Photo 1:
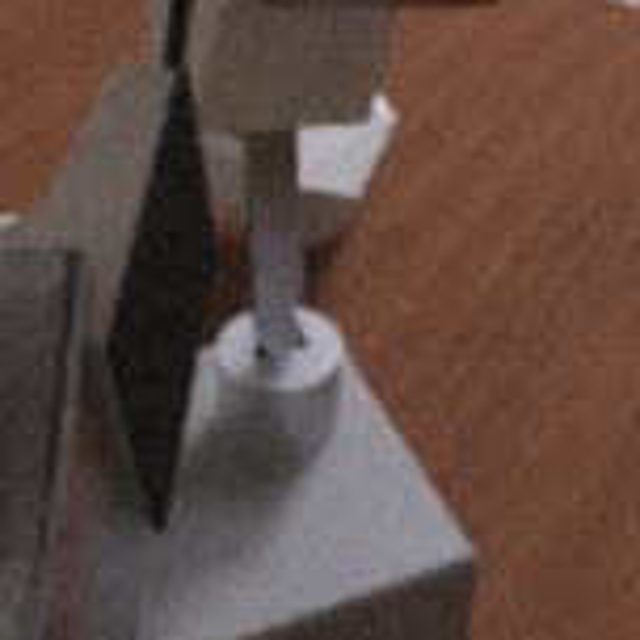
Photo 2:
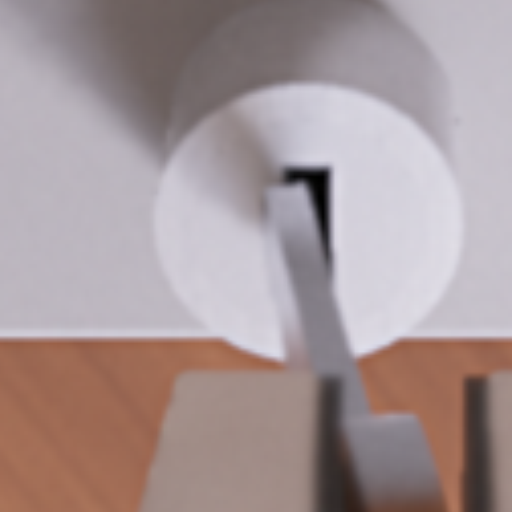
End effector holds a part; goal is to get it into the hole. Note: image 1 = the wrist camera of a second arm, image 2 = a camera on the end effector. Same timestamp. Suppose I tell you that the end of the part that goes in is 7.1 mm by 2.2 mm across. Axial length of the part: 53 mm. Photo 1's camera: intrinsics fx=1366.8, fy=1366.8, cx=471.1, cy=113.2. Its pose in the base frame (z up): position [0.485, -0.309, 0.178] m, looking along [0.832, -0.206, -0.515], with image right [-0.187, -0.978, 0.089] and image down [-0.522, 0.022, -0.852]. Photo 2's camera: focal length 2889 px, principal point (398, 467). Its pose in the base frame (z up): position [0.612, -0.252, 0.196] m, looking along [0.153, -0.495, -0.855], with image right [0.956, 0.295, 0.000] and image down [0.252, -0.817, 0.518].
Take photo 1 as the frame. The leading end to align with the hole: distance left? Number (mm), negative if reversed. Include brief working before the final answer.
Leading end at (281, 352), hole at (280, 346)
Gap along the axis ≈ 0.3 mm
Pushed straight in, it lands at (281, 354)
Its miss has a component of 0.9 px right
Scale that way ≈ 7.43 px/mm
Offset = 0.9 / 7.43 = 0.1 mm
Final answer: 0.1
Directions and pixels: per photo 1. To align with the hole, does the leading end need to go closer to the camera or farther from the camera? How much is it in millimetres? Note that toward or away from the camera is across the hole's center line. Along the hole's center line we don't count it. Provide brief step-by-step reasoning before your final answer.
Photo 1: leading end at (281, 352), hole at (280, 346)
Photo 2: leading end at (279, 221), hole at (308, 227)
Let g be the gap along the axis, d the offset away from photo 1's camera, and s the offset to the right in photo 1
s ≈ 0.1 mm
In photo 1 it looks -0.8 mm out along the axis: 0.75 g + 0.66 d = -0.8
In photo 2 it looks -1.6 mm across the axis (right is positive): 0.95 d - 0.31 s = -1.6
Solving: g = 0.4 mm, d = -1.7 mm
Final answer: 1.7 mm farther
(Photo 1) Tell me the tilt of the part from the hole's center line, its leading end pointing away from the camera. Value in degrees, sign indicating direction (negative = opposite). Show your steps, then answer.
If it were straight, the part would be seen about 49° from end-on
It's seen about 57° from end-on
Its back end leans 57 - 49 = 8° farther from the camera, so its leading end points closer to the camera
Final answer: -8
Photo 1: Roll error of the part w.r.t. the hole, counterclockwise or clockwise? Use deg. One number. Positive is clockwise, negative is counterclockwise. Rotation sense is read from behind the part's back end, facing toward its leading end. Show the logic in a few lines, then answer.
Across its leading end, its midline runs from (273, 355) to (288, 350)
Matched to the hole, that would run from (273, 354) to (288, 350)
So it's rolled about 1° counterclockwise
Final answer: -1
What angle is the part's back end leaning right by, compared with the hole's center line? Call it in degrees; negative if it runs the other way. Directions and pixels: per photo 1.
-3
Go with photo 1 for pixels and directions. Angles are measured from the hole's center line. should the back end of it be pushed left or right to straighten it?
right
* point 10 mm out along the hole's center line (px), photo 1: (281, 289)
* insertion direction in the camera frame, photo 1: [-0.09, 0.85, 0.52]
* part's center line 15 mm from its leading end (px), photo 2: (315, 351)
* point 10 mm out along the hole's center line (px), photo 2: (303, 312)
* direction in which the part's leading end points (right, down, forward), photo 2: [-0.15, -0.51, 0.85]
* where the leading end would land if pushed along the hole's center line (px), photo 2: (280, 219)
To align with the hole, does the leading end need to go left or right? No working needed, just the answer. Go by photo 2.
right
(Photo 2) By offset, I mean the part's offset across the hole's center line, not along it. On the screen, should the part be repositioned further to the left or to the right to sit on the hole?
It should be repositioned further to the right.
